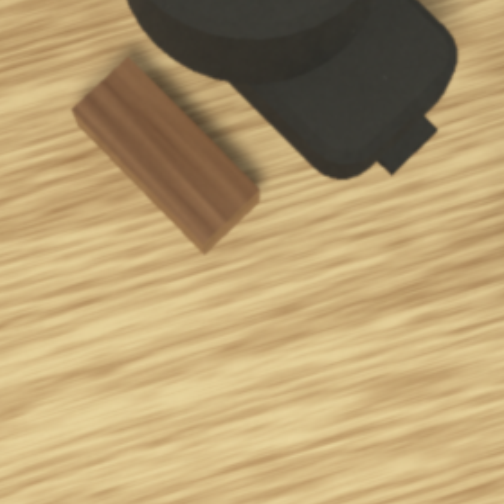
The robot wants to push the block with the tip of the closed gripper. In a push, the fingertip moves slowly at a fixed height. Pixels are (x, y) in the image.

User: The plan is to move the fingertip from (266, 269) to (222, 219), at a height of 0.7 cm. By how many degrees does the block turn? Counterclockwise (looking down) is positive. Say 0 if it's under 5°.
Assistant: 0
